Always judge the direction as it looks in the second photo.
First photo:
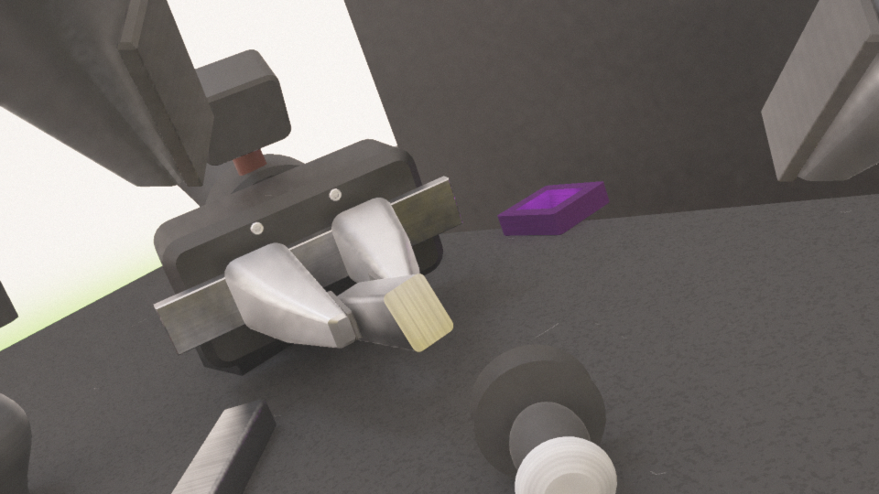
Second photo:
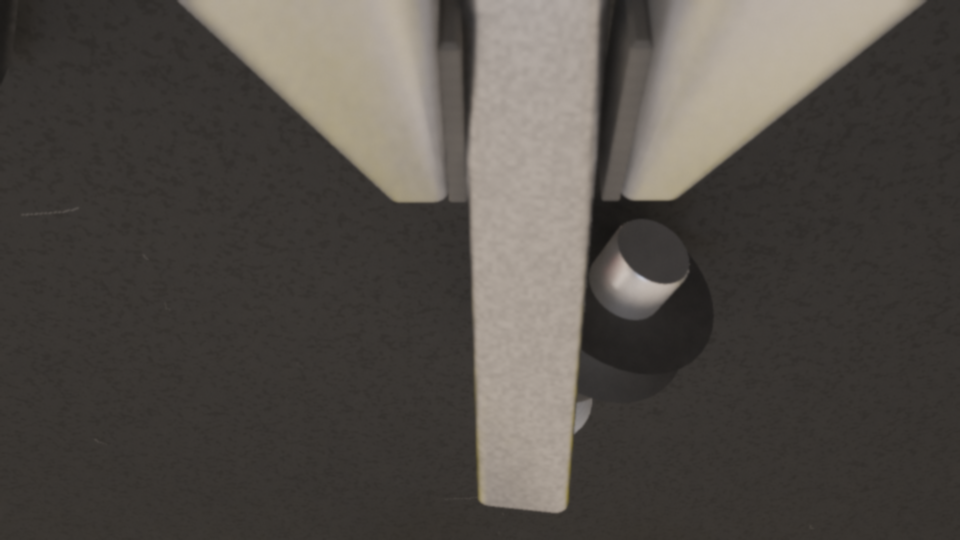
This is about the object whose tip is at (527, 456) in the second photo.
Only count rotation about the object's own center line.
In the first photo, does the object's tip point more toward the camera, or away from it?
Toward
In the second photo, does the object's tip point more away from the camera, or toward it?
Away
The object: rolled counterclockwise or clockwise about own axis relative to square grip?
Clockwise
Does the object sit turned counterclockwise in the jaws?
No
